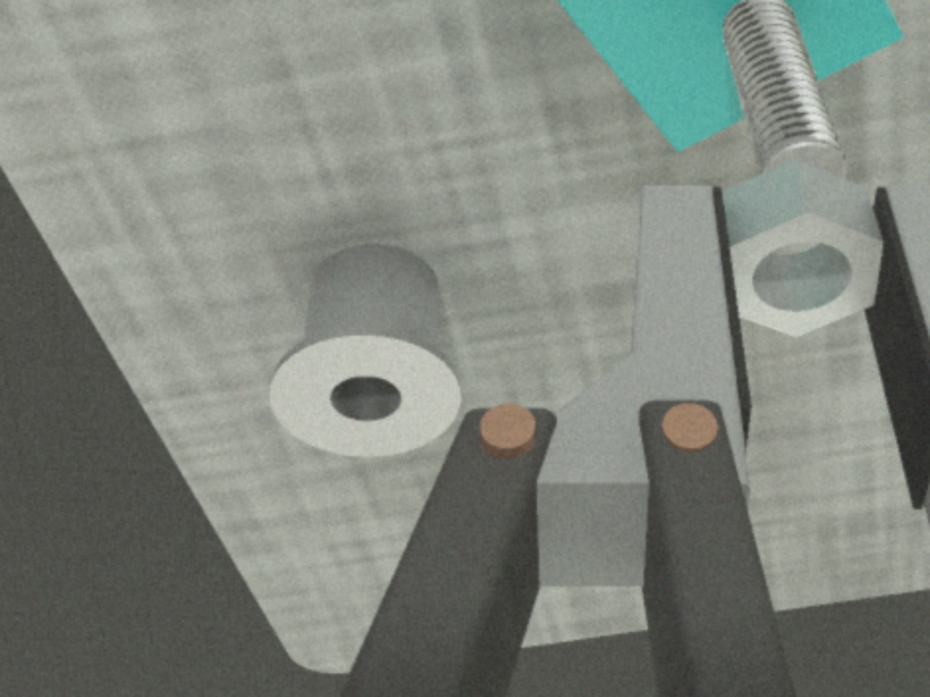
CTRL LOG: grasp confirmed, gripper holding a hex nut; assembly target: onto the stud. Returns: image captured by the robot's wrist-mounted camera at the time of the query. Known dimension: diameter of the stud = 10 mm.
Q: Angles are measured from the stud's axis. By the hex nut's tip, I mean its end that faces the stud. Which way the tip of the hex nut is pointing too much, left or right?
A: It points too much to the right.
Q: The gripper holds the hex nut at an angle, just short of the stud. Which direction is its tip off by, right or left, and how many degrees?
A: Right, 2 degrees
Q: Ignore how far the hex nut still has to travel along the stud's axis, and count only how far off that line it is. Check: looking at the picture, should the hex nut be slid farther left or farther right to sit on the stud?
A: Farther right
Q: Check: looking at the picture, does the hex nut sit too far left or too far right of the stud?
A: Too far left
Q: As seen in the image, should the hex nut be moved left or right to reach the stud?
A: Right
